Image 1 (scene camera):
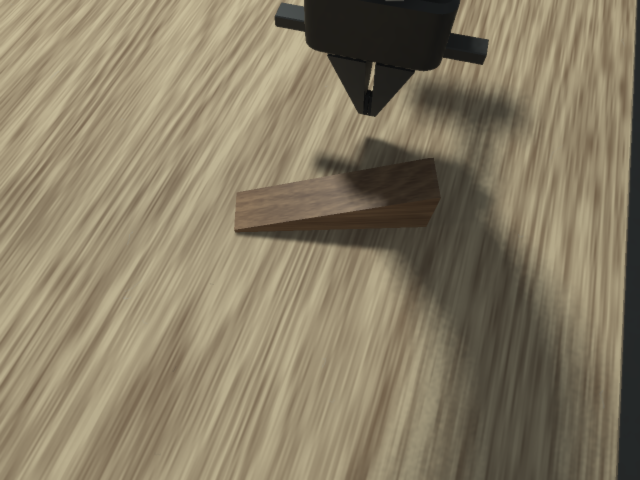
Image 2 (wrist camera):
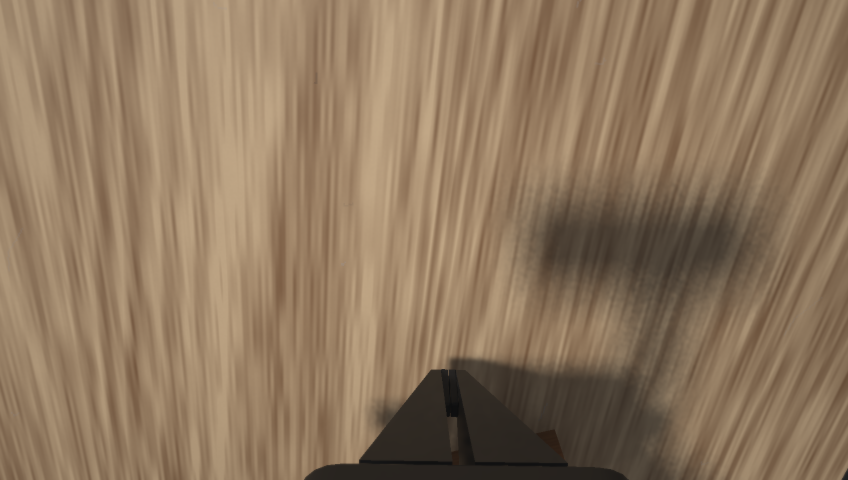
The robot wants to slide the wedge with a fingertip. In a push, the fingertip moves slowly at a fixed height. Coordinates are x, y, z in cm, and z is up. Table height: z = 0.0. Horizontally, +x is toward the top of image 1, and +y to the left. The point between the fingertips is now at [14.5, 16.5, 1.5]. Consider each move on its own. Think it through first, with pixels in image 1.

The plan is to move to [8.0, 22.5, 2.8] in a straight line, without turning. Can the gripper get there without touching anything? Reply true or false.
Path of the gripper's tip: [367, 112] to [253, 198]
Height above the table: 1.5 cm to 2.8 cm
Nothing is in the way.
Answer: true

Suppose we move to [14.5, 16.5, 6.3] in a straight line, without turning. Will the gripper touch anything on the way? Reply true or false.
Path of the gripper's tip: [367, 112] to [377, 42]
Height above the table: 1.5 cm to 6.3 cm
Nothing is in the way.
Answer: false

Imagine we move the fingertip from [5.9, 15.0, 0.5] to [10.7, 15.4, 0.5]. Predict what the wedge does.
Center of mass: [357, 200]
Path: [403, 255] to [388, 176]
Looking along the push, its line passes 2.0 cm right of the center of mass.
Pushing on the right turns it counterclockwise.
Answer: It slides, and turns counterclockwise by about 40° (seen from above).

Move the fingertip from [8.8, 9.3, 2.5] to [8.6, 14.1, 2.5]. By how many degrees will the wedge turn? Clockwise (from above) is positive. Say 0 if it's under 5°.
Center of mass: [357, 200]
Path: [518, 186] to [423, 189]
Looking along the push, its line passes 0.3 cm left of the center of mass.
That leaves almost no lever to turn it.
Answer: 0

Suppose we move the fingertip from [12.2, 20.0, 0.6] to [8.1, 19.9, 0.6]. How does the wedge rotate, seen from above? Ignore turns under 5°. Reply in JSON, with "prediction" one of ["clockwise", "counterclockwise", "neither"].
Center of mass: [357, 200]
Path: [306, 154] to [308, 216]
Looking along the push, its line passes 2.6 cm right of the center of mass.
Pushing on the right turns it counterclockwise.
Answer: {"prediction": "counterclockwise"}
